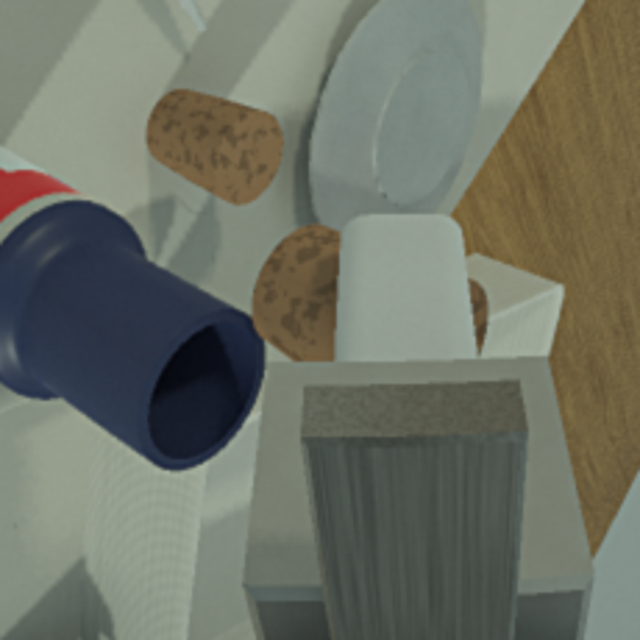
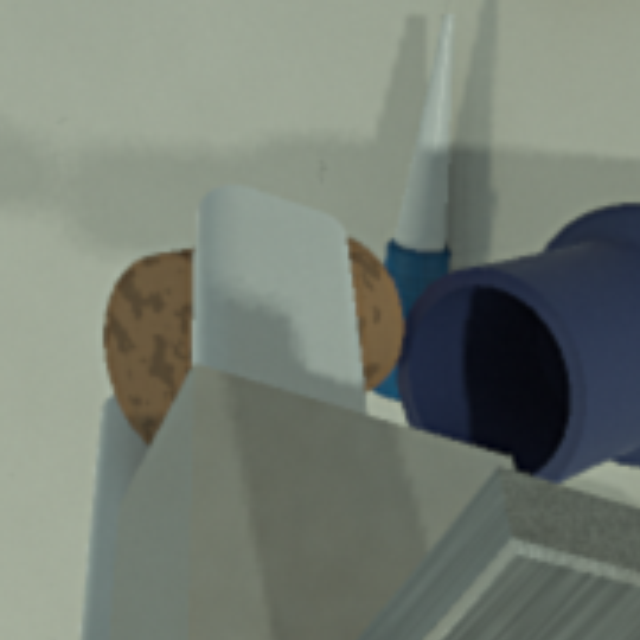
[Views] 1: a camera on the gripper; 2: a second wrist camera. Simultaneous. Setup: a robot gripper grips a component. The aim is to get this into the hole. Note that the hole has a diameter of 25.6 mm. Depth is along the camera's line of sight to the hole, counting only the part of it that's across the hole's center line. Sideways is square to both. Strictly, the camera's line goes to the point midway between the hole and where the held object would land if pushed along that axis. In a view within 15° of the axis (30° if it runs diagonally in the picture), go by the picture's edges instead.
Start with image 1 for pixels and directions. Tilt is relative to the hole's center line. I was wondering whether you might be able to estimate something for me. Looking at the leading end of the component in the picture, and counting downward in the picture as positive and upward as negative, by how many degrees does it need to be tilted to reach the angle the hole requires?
+2°

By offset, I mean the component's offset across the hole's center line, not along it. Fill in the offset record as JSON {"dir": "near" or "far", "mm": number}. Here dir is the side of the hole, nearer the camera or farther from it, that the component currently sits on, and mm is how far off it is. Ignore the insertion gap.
{"dir": "far", "mm": 7.1}

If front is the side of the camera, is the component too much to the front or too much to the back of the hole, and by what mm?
Too much to the back, 7.1 mm.

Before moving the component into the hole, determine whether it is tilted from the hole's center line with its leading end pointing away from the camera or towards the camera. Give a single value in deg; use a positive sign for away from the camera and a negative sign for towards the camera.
+2
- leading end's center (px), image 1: x=298, y=284
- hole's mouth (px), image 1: x=205, y=392
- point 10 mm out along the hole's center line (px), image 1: x=249, y=418
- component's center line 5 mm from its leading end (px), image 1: x=319, y=296
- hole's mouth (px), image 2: x=486, y=385
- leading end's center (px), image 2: x=337, y=314
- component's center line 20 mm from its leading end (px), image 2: x=234, y=345
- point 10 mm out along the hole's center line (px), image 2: x=437, y=401
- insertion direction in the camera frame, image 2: [0.74, -0.20, 0.64]
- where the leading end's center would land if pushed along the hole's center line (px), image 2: x=346, y=312
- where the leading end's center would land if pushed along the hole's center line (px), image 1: x=290, y=281
